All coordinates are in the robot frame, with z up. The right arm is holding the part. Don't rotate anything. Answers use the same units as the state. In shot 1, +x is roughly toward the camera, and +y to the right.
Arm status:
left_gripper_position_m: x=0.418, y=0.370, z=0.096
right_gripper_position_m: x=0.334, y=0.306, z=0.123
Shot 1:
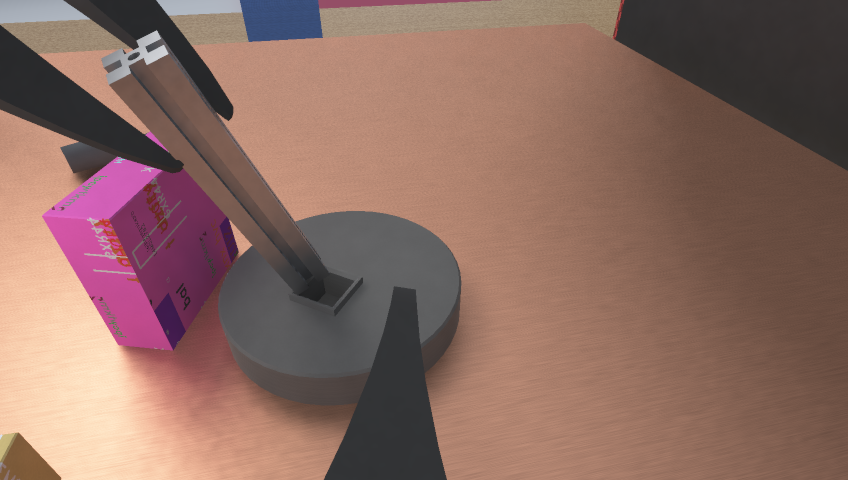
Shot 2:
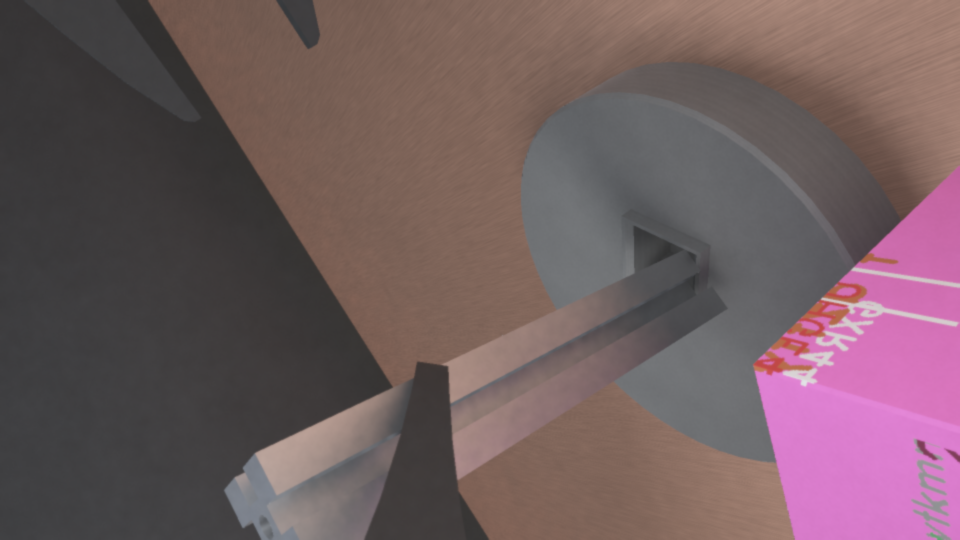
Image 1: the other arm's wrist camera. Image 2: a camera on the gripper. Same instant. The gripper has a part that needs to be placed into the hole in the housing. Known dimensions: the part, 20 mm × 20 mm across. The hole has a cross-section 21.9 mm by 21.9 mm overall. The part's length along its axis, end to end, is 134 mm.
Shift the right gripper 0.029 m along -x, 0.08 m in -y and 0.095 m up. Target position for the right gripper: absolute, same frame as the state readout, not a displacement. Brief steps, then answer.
Now at x=0.334, y=0.306, z=0.123
Move by x=-0.029, y=-0.080, z=0.095
x: 0.334 - 0.029 = 0.305
y: 0.306 - 0.080 = 0.226
z: 0.123 + 0.095 = 0.218
So: x=0.305, y=0.226, z=0.218
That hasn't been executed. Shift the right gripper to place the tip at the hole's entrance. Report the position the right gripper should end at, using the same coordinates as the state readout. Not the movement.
x=0.340, y=0.316, z=0.118
